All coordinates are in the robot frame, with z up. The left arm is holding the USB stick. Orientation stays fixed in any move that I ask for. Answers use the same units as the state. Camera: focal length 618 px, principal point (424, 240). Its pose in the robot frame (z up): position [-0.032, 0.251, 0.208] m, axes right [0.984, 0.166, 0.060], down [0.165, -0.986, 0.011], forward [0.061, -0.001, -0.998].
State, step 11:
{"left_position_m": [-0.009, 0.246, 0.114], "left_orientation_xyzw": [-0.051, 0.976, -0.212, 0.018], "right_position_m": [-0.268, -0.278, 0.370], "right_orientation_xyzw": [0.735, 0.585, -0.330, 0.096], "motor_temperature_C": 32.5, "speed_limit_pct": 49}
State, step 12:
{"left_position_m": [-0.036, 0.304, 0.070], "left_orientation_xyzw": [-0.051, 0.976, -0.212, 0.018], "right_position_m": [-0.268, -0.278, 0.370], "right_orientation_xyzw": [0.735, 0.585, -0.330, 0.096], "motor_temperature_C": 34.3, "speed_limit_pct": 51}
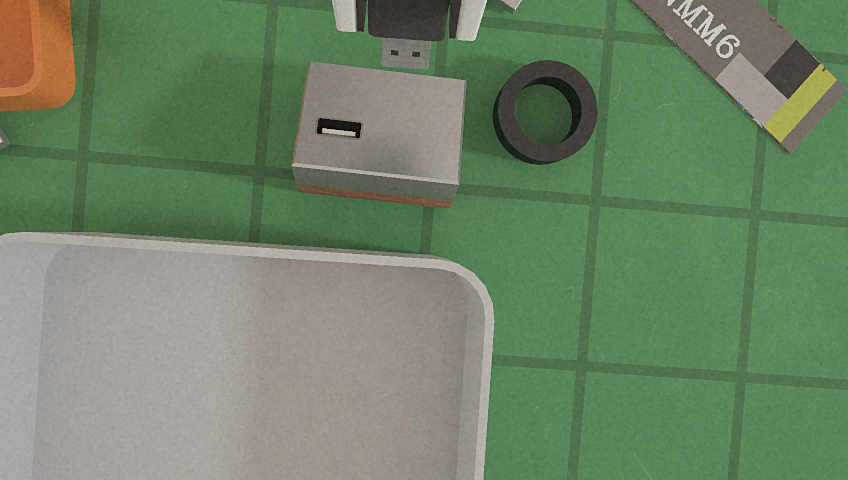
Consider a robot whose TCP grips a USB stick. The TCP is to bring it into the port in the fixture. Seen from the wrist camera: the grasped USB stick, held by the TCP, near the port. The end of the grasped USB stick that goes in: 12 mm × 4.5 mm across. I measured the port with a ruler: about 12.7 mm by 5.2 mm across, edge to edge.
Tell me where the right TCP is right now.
[-0.268, -0.278, 0.370]
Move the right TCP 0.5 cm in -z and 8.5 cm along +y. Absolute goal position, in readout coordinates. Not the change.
[-0.268, -0.193, 0.365]
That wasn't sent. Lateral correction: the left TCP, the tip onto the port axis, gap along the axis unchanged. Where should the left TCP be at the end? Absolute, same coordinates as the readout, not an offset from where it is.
[-0.053, 0.296, 0.072]
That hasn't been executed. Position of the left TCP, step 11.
[-0.009, 0.246, 0.114]
